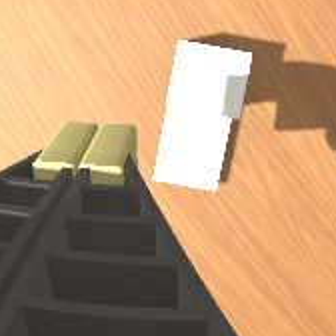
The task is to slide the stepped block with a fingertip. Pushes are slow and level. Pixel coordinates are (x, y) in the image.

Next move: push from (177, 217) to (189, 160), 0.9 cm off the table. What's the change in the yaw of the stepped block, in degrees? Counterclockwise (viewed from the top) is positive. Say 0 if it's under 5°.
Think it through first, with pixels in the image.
In the image, it goes mostly up.
The center of mass is at (202, 98).
The push's line passes through the center of mass.
Pushing up, through the center of mass, slides it with almost no turn.
Answer: 0
